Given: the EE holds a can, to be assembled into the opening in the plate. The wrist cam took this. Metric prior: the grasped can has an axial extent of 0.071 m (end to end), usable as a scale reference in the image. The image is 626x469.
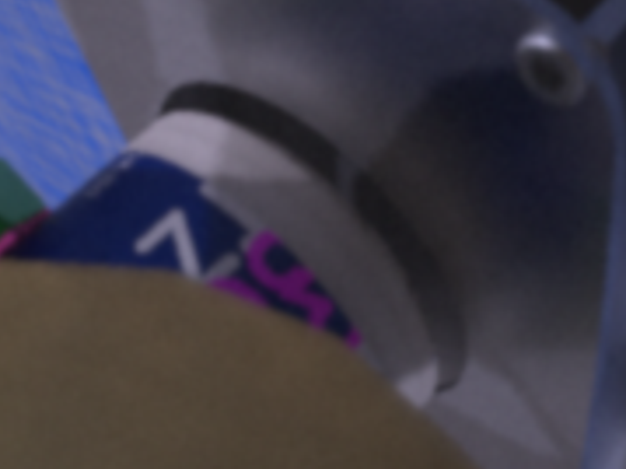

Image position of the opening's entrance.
(303, 247)

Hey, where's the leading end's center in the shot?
(293, 259)

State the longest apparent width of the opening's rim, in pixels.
408 px

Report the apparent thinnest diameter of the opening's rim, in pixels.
161 px

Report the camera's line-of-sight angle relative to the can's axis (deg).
69°

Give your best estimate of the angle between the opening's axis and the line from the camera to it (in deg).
67°

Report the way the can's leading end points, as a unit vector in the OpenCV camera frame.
[0.71, -0.68, 0.18]

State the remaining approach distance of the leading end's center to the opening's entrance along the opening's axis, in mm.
1.5 mm

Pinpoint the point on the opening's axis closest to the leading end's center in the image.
(296, 254)

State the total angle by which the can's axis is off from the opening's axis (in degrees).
1°
